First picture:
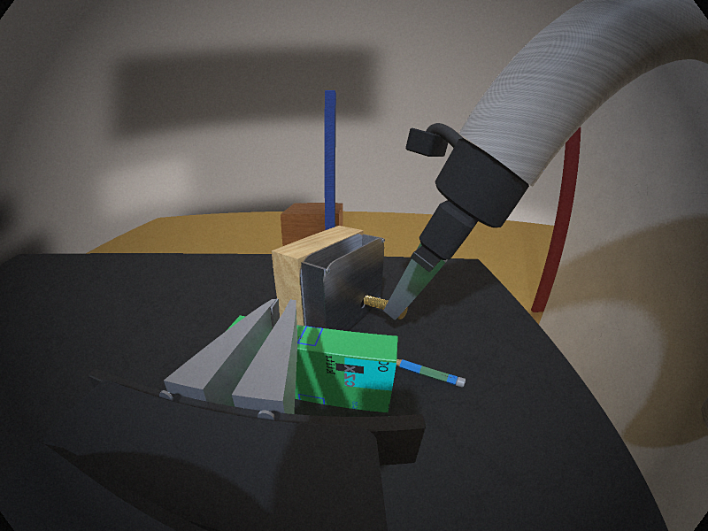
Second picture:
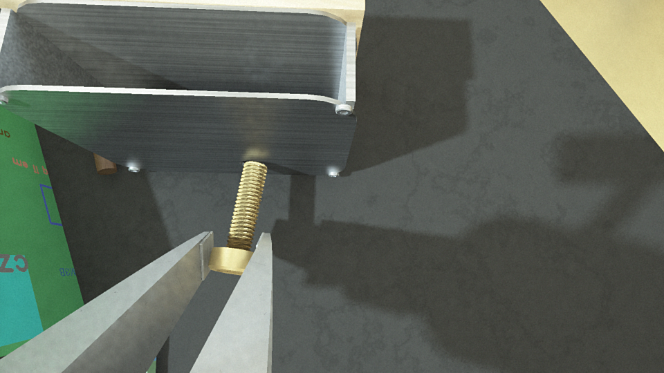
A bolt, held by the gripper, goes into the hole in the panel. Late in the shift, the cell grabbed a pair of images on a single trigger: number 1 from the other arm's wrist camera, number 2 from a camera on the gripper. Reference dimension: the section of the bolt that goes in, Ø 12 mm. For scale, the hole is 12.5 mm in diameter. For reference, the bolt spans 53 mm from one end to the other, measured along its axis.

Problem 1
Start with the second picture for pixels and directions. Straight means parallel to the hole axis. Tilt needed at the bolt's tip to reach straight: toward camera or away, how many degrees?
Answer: Toward, 6°
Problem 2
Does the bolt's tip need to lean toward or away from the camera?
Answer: It needs to lean toward the camera.
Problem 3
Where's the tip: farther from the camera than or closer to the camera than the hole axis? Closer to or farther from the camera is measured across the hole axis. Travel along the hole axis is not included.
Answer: closer
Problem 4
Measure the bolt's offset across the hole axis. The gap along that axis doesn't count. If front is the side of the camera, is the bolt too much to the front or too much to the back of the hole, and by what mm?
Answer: Too much to the front, 5 mm.
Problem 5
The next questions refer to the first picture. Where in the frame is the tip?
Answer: (366, 299)
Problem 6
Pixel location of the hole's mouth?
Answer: (363, 303)
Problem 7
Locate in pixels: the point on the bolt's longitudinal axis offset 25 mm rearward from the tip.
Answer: (383, 304)
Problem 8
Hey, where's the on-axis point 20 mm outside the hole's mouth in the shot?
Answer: (377, 308)
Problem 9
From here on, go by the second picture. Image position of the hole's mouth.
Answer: (252, 164)
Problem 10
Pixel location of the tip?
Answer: (256, 165)
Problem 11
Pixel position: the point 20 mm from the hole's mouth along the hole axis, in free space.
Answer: (249, 202)
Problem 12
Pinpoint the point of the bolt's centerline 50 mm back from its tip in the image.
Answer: (234, 266)
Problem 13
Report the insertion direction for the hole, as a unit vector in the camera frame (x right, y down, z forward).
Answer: [0.02, -0.98, 0.22]
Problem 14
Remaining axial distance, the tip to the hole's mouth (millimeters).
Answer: 2 mm
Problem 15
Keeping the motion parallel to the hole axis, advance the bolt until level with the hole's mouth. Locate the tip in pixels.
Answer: (256, 161)
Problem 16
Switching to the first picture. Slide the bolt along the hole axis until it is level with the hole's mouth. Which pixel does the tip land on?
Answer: (364, 299)
